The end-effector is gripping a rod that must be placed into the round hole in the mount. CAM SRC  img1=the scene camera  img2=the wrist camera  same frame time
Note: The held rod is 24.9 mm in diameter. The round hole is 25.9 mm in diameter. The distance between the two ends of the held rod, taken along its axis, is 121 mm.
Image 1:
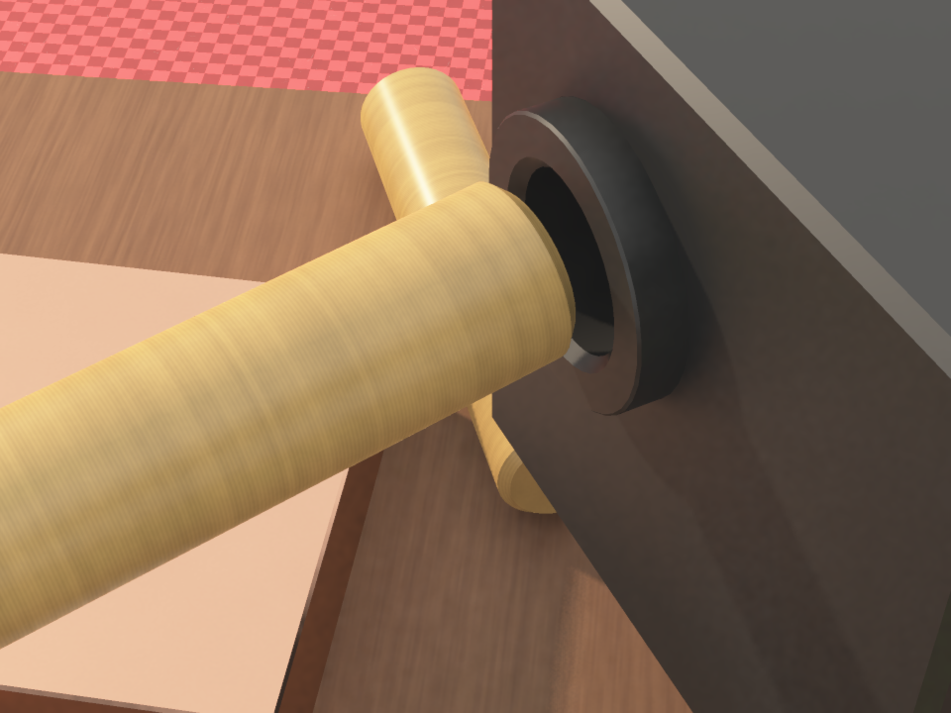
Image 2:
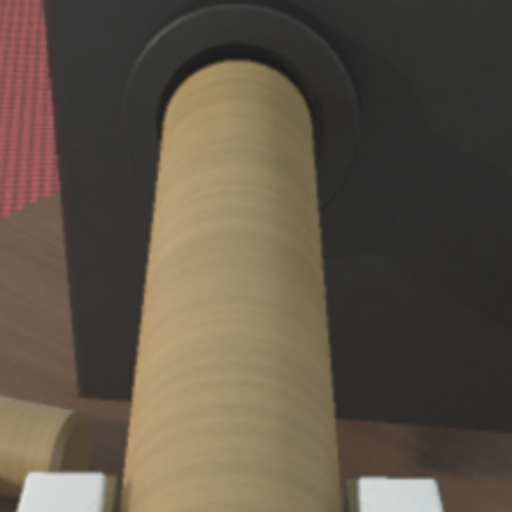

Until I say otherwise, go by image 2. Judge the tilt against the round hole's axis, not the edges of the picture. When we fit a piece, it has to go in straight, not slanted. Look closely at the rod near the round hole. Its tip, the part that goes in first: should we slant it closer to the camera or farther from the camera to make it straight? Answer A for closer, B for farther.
B
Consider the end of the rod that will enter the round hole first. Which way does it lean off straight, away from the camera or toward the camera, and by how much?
Toward the camera, 3°
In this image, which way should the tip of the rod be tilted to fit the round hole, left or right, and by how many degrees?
Right, 7 degrees
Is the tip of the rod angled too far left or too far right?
Too far left
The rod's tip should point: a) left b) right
b
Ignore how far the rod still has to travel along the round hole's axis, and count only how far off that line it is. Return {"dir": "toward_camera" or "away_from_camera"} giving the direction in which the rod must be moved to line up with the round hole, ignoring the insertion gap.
{"dir": "away_from_camera"}
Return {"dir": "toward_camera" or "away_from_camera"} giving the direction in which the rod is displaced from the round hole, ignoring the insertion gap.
{"dir": "toward_camera"}
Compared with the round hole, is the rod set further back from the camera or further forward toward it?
Further forward
